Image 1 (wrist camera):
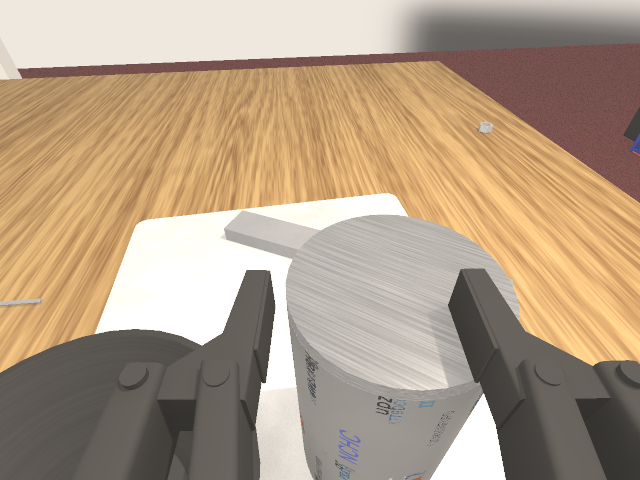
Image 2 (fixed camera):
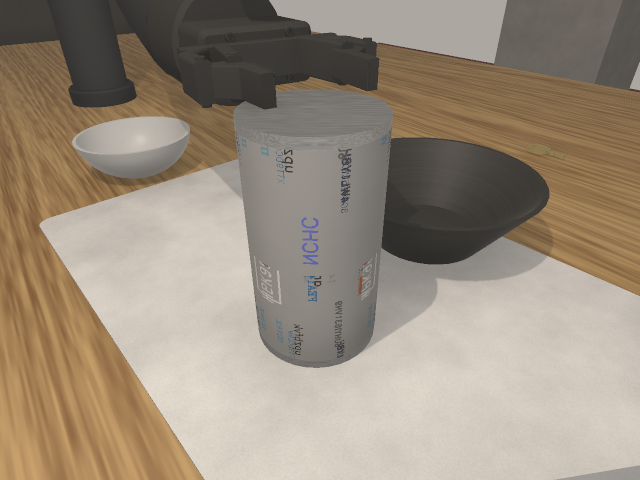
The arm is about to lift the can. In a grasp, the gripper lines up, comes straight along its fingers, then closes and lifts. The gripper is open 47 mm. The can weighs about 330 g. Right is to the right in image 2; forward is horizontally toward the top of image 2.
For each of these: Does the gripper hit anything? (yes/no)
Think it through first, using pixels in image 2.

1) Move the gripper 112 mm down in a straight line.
Path of the gripper's tip: (324, 82) to (324, 283)
Height above the table: 129 mm to 17 mm
After 1 mm, a finger hits the can at (241, 104).
Answer: yes
